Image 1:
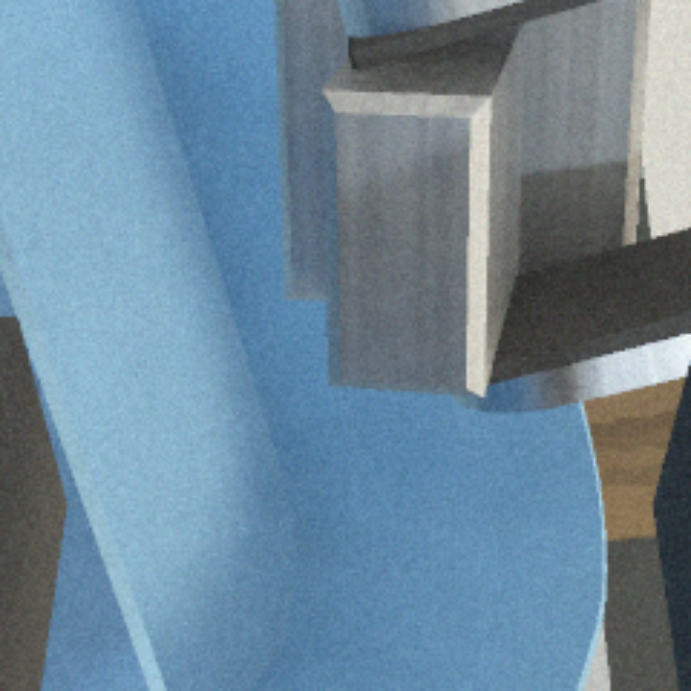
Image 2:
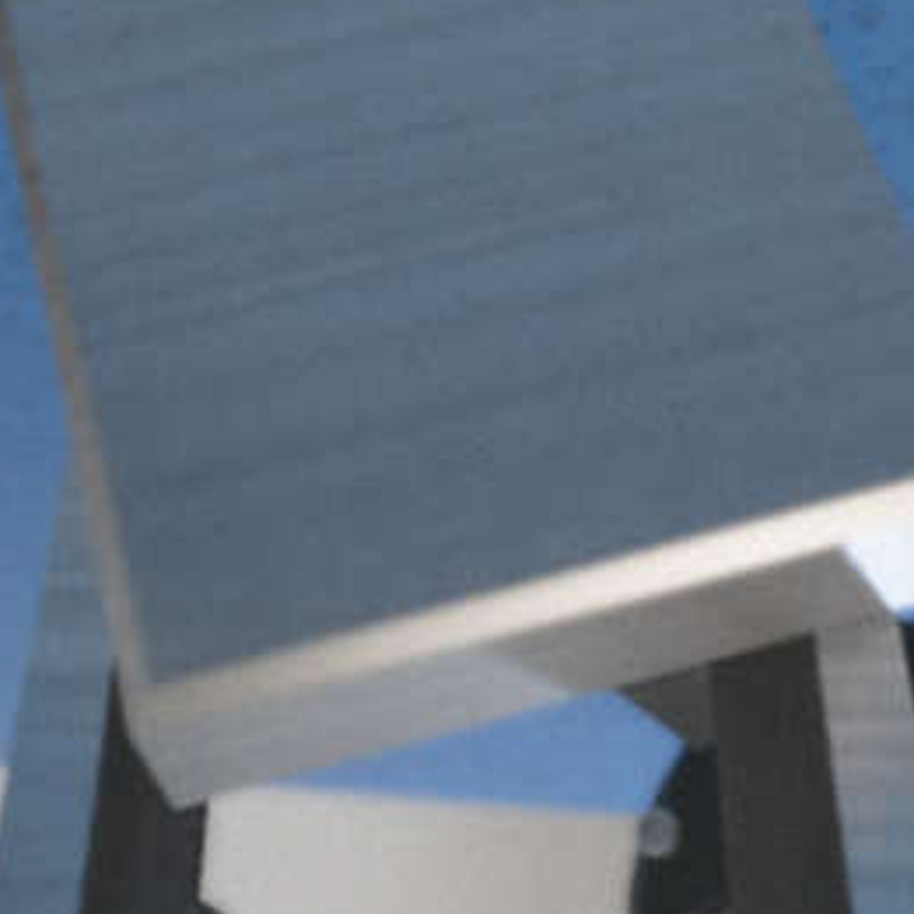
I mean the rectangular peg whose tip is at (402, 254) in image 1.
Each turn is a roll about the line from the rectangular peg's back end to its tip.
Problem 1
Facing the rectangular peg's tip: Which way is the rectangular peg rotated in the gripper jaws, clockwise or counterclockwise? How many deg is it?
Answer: clockwise, 16°
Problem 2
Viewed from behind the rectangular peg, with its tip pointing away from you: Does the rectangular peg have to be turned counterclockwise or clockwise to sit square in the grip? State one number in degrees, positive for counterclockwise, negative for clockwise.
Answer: -16
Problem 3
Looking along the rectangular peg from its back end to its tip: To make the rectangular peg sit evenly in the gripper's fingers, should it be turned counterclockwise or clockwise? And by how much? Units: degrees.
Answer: clockwise, 16°
